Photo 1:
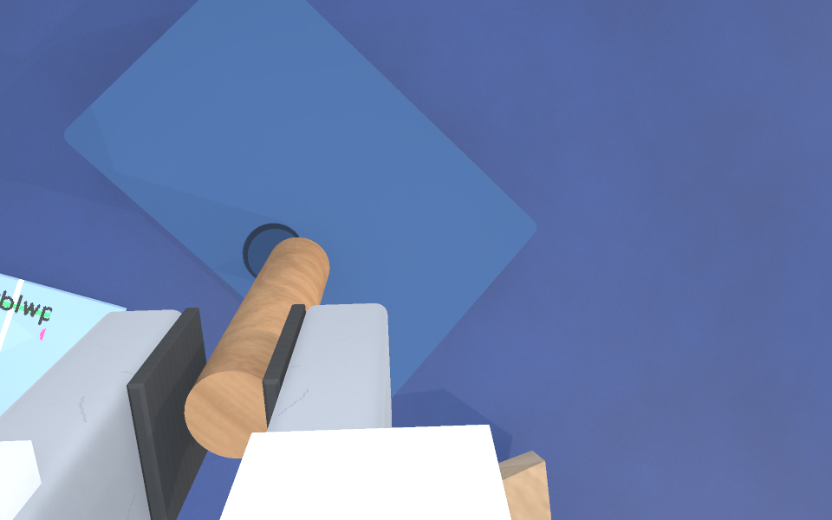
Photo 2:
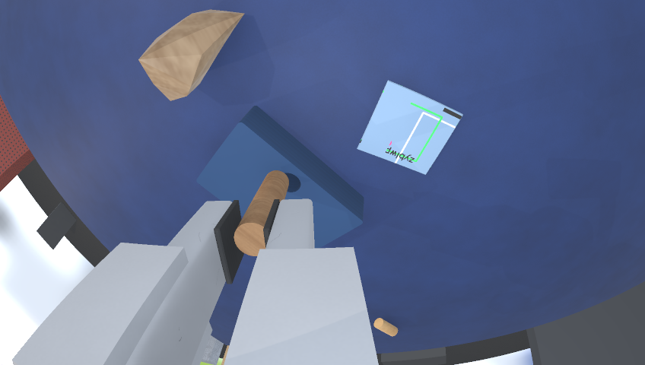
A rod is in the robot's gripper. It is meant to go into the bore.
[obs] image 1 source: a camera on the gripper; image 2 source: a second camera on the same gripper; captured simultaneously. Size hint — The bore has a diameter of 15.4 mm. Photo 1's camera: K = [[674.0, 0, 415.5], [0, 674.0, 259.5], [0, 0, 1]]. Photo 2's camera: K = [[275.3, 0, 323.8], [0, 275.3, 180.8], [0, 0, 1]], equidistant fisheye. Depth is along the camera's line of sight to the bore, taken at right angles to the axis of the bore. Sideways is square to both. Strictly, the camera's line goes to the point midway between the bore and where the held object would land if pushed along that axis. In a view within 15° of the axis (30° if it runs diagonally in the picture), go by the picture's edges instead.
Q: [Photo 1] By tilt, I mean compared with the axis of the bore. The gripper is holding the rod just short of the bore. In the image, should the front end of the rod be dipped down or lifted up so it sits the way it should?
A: down
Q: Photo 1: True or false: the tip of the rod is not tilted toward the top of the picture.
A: False
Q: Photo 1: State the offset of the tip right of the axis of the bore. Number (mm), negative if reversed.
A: +6
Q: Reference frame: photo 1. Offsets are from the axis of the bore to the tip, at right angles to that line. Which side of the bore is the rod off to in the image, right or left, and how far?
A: Right, 6 mm
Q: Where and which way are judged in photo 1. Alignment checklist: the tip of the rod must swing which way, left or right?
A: left
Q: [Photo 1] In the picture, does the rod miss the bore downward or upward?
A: It misses downward in the picture.
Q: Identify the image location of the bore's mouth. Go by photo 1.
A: (273, 253)
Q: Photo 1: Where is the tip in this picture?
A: (299, 266)
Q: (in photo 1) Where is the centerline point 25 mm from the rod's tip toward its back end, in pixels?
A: (282, 305)
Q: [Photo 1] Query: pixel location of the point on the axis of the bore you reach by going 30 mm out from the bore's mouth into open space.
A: (270, 249)
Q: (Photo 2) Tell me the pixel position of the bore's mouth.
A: (288, 182)
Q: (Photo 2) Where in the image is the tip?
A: (276, 182)
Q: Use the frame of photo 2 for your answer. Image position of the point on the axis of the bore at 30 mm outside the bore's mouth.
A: (275, 216)
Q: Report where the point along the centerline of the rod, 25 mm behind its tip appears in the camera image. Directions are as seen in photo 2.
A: (270, 197)
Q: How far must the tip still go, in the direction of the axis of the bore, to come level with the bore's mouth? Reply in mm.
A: 5 mm
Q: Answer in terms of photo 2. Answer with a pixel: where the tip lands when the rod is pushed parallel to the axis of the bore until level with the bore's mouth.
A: (278, 177)
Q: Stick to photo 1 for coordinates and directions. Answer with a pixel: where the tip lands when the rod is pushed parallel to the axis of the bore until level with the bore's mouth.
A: (298, 266)
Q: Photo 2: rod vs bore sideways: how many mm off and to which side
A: 7 mm, left
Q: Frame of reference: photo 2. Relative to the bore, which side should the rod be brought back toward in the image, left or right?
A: Right
